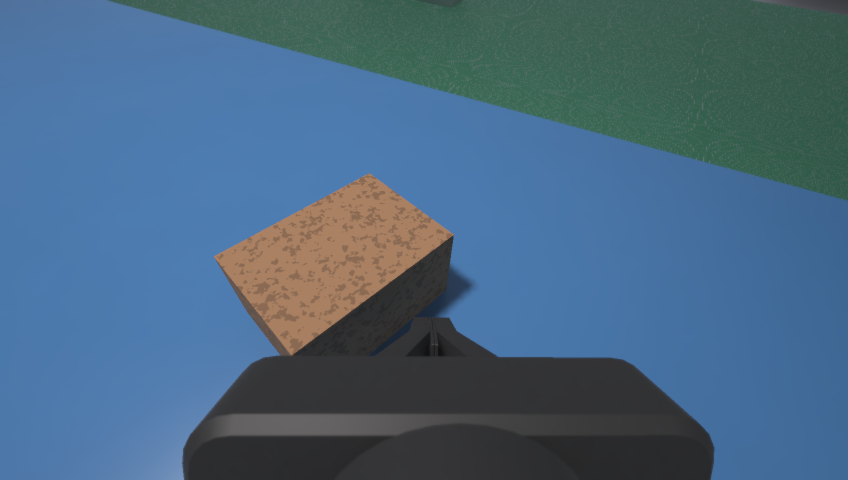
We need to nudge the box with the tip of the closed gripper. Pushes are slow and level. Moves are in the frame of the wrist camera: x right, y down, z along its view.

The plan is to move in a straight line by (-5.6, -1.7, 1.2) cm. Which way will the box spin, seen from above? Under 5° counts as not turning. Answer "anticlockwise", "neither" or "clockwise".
clockwise

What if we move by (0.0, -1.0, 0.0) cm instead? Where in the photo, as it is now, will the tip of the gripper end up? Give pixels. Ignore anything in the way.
(431, 316)

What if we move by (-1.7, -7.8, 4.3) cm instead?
(400, 187)
